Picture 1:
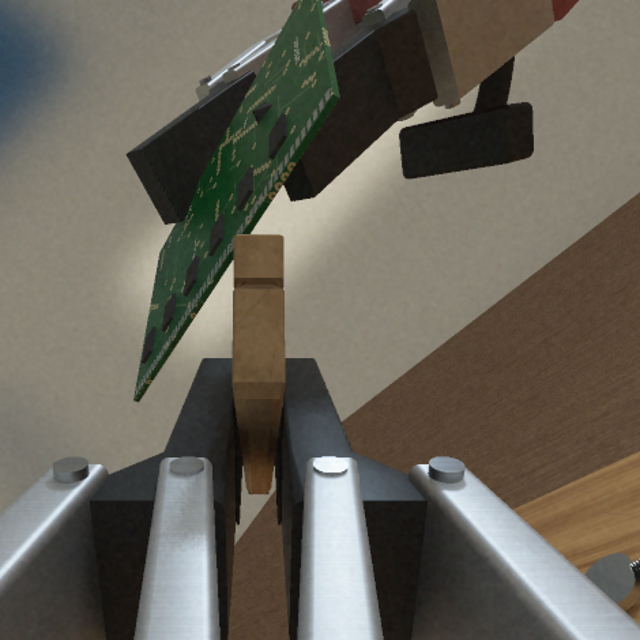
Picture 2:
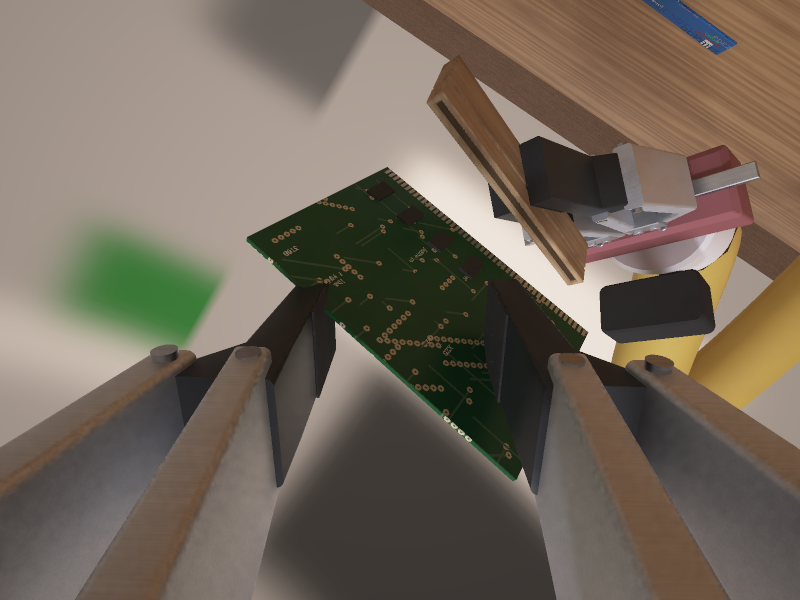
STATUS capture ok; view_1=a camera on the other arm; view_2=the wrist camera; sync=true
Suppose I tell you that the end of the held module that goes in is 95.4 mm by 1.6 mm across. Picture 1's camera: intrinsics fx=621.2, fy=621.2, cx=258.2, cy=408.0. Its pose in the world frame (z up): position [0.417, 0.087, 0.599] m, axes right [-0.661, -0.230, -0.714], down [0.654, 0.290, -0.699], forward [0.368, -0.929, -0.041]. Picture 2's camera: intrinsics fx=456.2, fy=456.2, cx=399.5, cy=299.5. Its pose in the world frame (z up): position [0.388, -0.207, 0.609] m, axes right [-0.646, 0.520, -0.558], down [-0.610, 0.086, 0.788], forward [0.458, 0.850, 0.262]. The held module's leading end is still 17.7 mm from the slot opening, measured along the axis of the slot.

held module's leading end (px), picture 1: (214,283)
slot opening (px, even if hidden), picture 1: (258,356)
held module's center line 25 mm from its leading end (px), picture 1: (218,221)
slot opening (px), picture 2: (515,205)
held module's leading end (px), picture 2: (483,247)
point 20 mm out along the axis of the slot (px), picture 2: (505,244)
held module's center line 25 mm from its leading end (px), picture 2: (451,278)
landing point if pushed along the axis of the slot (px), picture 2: (492,213)
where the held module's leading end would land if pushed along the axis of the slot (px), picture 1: (212,356)
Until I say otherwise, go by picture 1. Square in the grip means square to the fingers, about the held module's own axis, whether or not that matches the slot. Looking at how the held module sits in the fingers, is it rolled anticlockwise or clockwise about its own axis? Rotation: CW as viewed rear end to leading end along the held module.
clockwise
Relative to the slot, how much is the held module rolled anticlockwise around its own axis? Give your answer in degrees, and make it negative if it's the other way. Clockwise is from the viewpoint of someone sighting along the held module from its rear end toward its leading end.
30
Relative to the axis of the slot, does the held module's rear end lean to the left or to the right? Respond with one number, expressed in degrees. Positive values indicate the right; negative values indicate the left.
1
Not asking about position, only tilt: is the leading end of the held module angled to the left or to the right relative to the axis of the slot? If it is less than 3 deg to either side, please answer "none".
none
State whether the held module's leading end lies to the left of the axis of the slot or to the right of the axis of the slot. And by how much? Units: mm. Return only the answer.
10 mm left
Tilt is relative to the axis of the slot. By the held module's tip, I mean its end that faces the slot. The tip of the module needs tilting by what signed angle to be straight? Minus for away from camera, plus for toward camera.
-25°
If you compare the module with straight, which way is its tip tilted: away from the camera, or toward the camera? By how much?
Toward the camera, 25 degrees
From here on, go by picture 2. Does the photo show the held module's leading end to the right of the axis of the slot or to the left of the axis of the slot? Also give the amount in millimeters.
8 mm left
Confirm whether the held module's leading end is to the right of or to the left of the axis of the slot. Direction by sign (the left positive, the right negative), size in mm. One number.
8
